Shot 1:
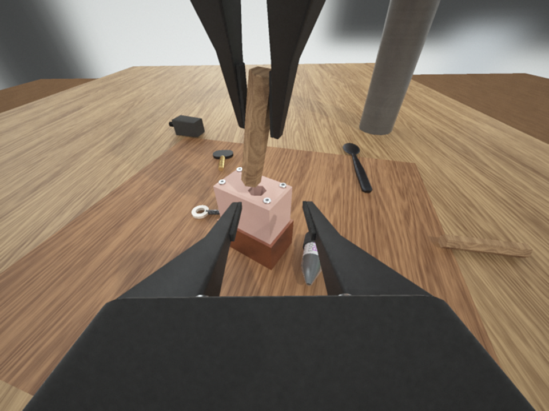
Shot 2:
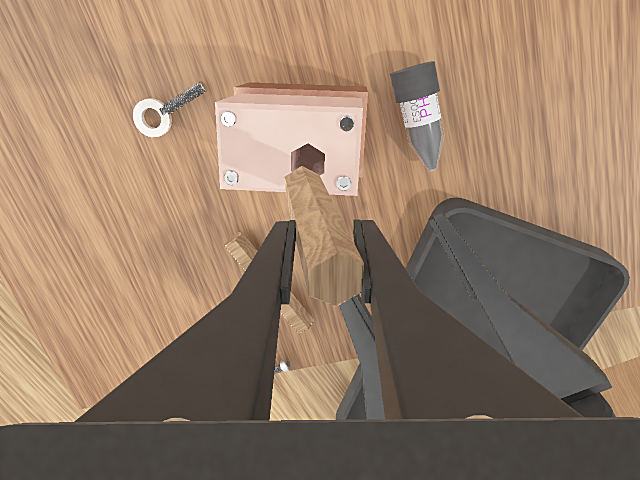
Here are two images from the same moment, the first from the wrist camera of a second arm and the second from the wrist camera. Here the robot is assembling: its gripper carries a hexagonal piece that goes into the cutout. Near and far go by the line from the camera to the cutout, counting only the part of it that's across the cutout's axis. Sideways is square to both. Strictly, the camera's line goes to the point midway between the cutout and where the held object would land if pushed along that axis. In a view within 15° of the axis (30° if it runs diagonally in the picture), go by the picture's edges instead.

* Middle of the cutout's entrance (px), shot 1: (257, 190)
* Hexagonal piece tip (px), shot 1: (251, 181)
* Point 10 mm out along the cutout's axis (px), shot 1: (256, 179)
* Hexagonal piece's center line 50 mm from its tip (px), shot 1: (258, 114)
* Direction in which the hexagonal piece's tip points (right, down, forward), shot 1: [-0.15, 0.63, 0.76]
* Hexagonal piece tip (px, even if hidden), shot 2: (302, 184)
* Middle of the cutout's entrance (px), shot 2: (307, 162)
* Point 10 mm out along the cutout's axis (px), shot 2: (304, 169)
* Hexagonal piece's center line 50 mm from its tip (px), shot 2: (322, 241)
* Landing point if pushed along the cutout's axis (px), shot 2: (305, 176)
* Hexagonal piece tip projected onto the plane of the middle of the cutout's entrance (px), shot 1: (252, 193)
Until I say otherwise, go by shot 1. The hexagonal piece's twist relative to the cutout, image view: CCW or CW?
CCW
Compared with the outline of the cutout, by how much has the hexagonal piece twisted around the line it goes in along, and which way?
Anticlockwise, 3°.
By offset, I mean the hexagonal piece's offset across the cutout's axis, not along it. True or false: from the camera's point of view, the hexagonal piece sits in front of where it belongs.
True
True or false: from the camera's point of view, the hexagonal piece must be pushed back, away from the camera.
True
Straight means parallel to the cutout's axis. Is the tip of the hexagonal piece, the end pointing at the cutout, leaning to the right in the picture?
No
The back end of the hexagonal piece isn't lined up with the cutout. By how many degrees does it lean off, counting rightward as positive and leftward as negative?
+9°
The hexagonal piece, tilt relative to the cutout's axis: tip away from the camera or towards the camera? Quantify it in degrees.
Away, 9°
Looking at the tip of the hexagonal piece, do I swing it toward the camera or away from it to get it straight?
Toward
